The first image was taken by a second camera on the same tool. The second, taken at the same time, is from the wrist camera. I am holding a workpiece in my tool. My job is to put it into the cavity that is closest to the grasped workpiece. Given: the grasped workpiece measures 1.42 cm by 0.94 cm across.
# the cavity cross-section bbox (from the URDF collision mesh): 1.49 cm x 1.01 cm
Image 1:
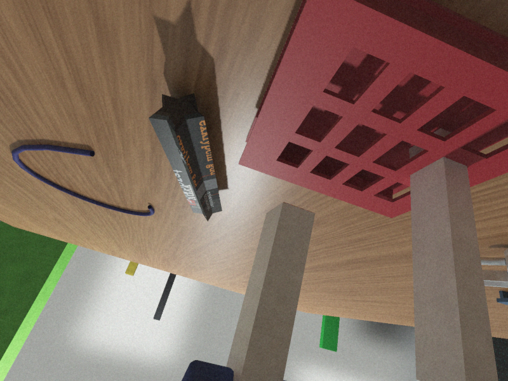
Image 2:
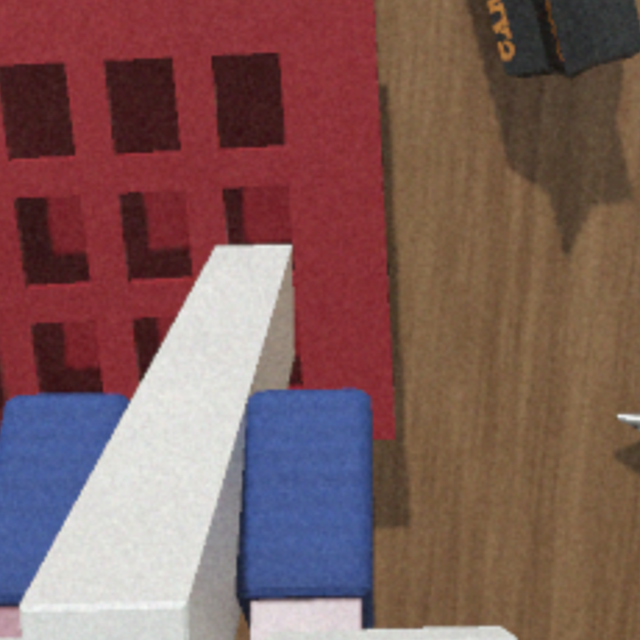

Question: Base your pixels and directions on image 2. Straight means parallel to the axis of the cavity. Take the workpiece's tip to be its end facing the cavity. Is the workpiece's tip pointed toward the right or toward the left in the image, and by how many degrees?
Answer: Toward the right, 2°
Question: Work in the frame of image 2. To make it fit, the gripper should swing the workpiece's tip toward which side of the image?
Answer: Left
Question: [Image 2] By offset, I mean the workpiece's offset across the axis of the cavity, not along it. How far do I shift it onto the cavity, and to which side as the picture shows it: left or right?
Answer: 2.0 mm to the left
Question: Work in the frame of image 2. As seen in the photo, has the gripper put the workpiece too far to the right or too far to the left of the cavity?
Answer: It has put it too far to the right.
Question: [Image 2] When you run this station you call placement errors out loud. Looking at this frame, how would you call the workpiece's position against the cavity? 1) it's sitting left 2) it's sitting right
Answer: 2
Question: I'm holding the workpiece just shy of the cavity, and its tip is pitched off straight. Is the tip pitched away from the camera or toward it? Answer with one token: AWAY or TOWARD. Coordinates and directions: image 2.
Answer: AWAY
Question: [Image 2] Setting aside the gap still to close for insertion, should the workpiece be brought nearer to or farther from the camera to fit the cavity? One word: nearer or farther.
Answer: farther
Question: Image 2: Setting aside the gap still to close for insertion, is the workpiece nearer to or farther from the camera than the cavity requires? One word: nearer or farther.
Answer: nearer
